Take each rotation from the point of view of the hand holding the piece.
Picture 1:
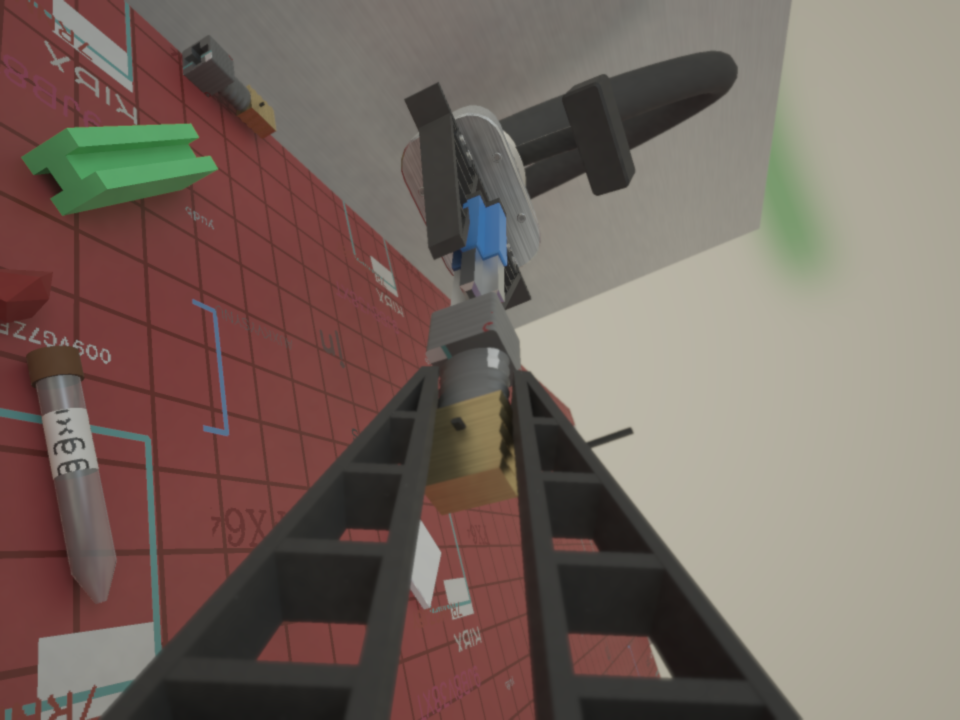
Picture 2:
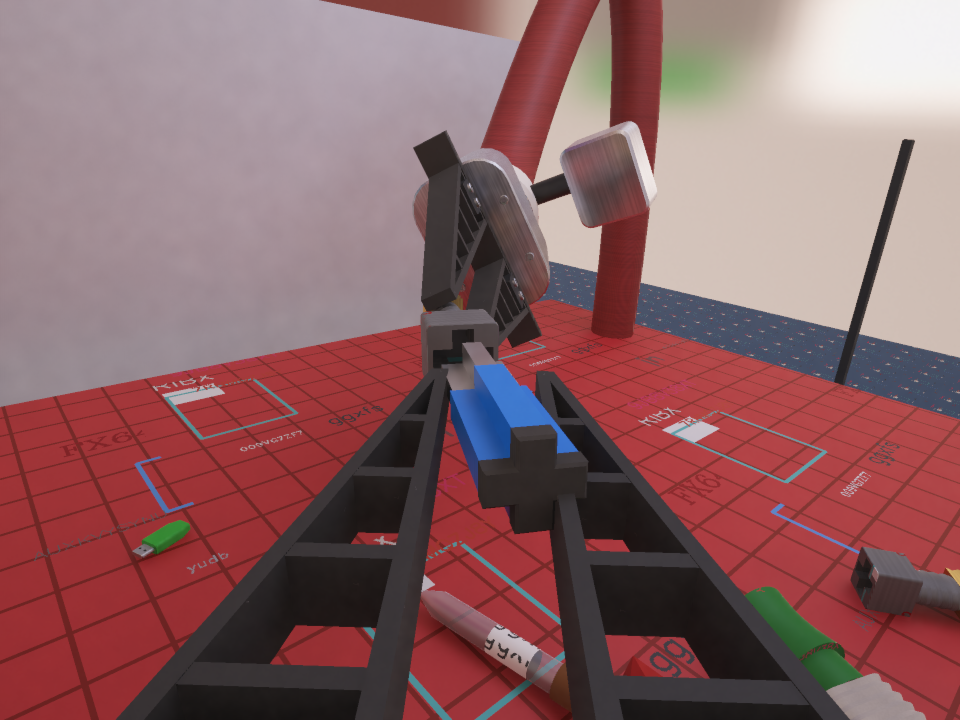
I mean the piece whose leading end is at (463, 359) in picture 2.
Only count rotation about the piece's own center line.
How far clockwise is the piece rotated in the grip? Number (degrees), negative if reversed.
-26.1
